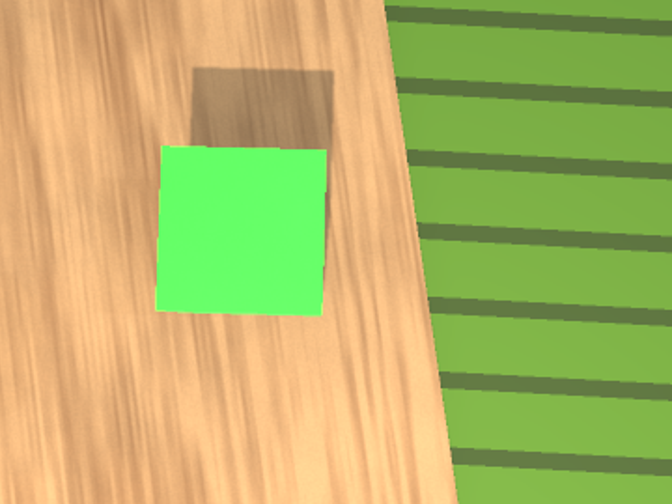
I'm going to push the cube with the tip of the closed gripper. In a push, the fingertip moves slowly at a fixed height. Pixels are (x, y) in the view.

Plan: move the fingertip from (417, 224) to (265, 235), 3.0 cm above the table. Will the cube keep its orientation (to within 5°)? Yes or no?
Yes

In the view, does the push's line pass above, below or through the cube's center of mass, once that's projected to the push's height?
Through it

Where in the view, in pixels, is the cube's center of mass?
(249, 239)

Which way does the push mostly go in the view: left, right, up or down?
left
